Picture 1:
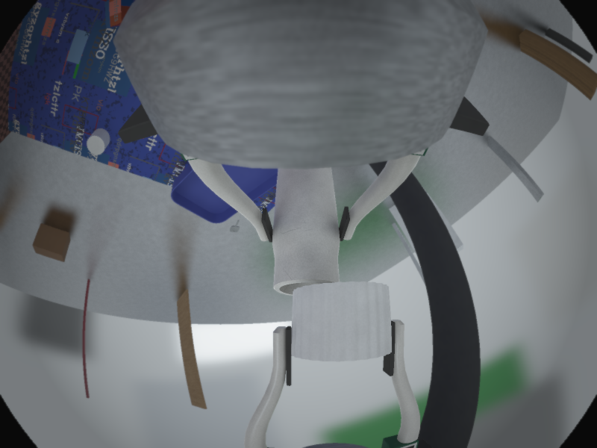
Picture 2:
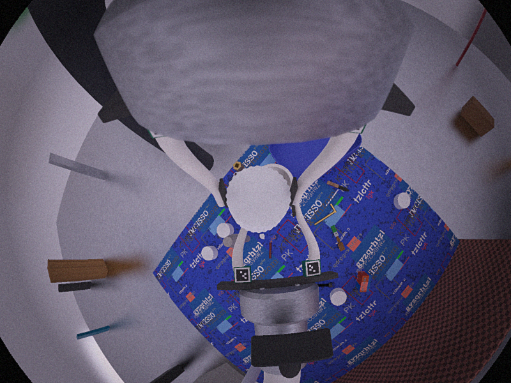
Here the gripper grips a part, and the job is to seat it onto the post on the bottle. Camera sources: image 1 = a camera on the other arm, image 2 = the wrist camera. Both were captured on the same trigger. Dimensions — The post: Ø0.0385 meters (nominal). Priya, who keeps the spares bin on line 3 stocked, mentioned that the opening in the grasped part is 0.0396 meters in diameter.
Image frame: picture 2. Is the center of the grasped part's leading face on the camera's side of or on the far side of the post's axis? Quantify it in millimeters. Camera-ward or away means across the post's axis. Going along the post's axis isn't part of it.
camera's side, 25.7 mm
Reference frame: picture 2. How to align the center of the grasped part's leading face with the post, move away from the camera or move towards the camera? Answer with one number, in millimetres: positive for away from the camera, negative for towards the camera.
+25.7
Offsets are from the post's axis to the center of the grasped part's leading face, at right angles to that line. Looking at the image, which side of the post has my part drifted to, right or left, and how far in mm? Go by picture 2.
Left, 10.6 mm
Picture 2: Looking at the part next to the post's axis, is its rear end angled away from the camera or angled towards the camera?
away
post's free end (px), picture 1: [306, 289]
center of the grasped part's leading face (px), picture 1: [340, 291]
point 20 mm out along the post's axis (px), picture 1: [306, 323]
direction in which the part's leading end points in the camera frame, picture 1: [0.03, -0.88, 0.47]
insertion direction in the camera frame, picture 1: [0.00, -0.85, 0.52]
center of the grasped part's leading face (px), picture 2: [257, 206]
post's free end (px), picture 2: [273, 182]
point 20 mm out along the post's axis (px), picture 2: [275, 174]
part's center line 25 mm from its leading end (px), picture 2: [258, 196]
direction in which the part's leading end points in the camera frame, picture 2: [-0.01, 0.34, 0.94]
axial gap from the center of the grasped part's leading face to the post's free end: 7.1 mm
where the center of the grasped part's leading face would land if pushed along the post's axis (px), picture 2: [257, 207]
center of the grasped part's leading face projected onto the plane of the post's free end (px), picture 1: [339, 277]
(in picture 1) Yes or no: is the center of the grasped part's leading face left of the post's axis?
no
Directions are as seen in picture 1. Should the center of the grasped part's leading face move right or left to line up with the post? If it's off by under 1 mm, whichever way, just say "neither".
left
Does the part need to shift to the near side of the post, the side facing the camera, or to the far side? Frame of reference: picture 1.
far
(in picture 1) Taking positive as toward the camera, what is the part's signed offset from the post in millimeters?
+21.3 mm
